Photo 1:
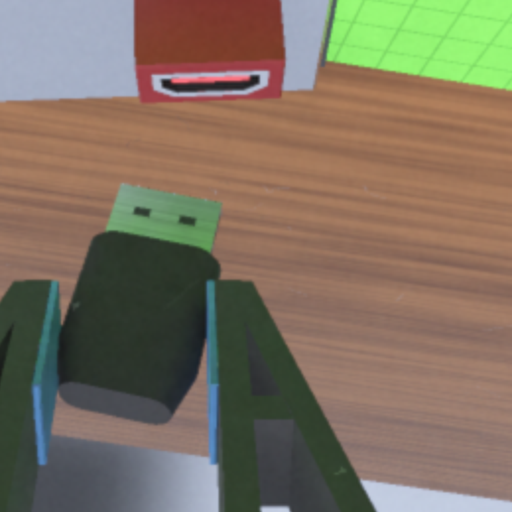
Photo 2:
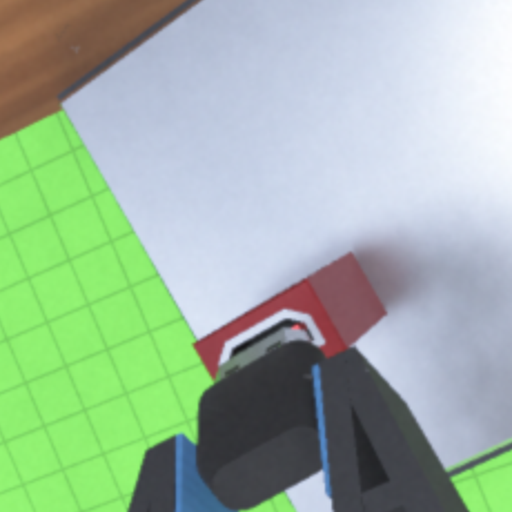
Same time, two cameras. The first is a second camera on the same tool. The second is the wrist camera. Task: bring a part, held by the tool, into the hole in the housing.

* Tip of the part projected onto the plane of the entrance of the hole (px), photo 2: (301, 329)
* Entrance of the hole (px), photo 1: (210, 84)
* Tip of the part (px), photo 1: (171, 202)

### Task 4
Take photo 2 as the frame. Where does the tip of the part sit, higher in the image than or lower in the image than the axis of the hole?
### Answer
Higher

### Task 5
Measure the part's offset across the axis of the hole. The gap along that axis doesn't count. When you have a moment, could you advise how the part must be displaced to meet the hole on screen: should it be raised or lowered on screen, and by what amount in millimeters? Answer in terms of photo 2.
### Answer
Lowered, 3.1 mm

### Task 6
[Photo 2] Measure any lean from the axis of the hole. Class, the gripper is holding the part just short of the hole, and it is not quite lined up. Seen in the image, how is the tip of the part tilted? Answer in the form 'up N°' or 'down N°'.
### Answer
up 8°

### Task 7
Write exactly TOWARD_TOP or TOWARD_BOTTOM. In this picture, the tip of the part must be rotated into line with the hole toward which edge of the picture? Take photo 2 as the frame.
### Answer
TOWARD_BOTTOM
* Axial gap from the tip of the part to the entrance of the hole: 18.0 mm
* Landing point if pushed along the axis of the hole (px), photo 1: (168, 85)
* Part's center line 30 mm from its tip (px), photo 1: (115, 400)
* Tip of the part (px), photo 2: (260, 359)
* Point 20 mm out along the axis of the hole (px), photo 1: (216, 215)
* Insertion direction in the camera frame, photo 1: [-0.03, -0.88, 0.48]
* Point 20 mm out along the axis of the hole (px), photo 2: (217, 382)

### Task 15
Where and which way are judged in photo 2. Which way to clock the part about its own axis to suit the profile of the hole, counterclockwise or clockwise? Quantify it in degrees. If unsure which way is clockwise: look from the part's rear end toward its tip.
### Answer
Counterclockwise, 2°

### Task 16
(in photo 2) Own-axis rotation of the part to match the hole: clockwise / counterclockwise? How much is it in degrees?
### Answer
Counterclockwise, 2°
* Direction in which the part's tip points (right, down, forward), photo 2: [0.01, -0.36, 0.93]
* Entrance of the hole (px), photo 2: (266, 347)

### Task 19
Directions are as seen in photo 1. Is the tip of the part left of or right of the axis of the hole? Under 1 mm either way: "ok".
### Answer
Left

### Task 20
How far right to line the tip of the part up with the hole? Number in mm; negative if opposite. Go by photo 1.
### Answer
6.1

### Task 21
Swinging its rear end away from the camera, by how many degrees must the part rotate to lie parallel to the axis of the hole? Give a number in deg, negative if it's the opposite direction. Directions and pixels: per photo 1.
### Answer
18
